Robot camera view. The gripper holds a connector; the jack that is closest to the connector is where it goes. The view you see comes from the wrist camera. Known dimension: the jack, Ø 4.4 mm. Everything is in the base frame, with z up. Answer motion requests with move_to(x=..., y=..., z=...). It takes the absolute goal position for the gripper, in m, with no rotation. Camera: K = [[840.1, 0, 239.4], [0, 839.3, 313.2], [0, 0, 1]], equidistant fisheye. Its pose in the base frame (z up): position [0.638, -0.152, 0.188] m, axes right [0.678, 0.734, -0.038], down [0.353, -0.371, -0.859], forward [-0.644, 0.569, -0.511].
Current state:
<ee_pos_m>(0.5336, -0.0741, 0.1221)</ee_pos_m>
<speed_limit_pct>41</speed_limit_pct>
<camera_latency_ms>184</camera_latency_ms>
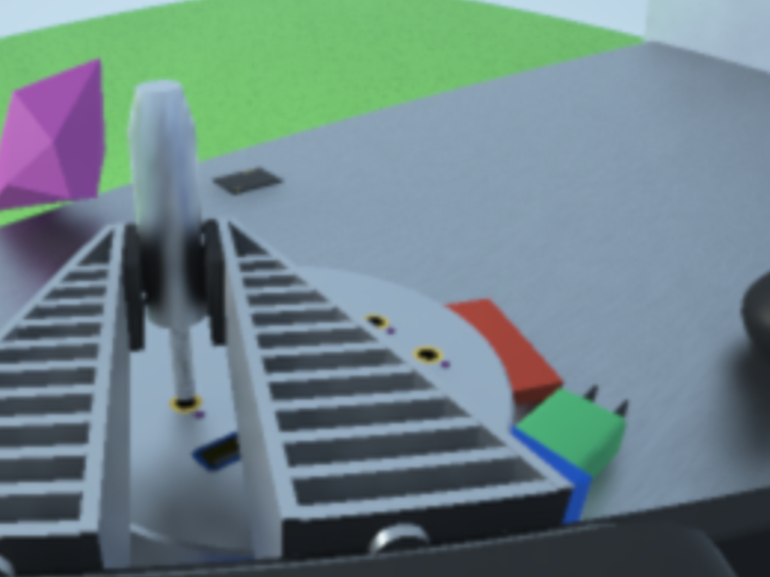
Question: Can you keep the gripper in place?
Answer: move_to(x=0.5336, y=-0.0741, z=0.1221)
